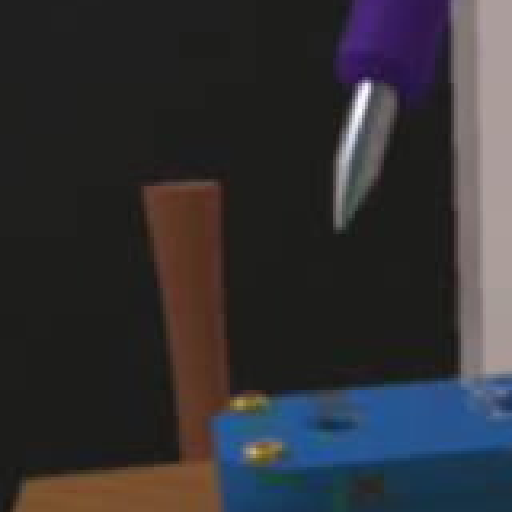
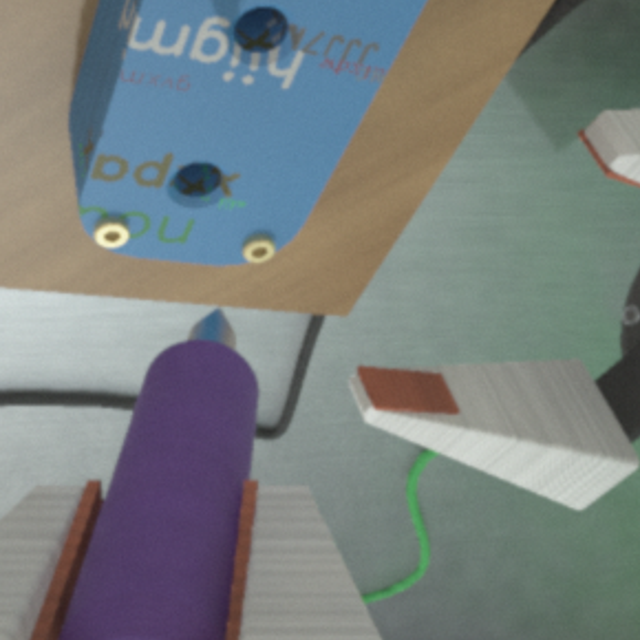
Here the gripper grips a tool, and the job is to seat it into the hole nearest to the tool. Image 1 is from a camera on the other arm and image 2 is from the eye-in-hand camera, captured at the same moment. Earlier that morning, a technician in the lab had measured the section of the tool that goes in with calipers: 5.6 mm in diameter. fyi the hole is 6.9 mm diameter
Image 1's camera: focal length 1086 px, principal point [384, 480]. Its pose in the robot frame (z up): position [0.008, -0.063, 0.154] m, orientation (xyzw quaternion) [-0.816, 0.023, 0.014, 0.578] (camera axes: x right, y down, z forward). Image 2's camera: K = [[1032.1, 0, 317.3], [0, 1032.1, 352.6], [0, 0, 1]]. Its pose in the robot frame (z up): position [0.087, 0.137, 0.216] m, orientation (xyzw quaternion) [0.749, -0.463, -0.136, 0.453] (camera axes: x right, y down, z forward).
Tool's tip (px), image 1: [338, 230]
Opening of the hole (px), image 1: [335, 420]
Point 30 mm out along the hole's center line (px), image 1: [319, 186]
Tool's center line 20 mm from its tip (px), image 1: [379, 86]
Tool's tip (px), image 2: [218, 310]
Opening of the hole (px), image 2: [199, 185]
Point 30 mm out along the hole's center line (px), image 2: [236, 359]
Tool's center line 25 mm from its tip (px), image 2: [197, 409]
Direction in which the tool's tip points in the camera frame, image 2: [0.00, -0.44, 0.90]
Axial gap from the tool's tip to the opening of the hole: 24 mm
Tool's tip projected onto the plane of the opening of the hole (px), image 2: [189, 171]
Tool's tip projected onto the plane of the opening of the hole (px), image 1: [349, 414]
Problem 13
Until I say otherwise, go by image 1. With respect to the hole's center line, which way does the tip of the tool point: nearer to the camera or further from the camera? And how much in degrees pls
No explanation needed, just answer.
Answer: 26° nearer
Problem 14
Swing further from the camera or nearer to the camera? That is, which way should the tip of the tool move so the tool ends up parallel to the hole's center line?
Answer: Further
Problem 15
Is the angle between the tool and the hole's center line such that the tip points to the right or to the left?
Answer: Left
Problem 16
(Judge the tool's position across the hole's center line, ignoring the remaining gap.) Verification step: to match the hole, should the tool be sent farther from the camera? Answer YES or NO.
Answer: NO
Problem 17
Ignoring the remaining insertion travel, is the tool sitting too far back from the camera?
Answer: Yes.
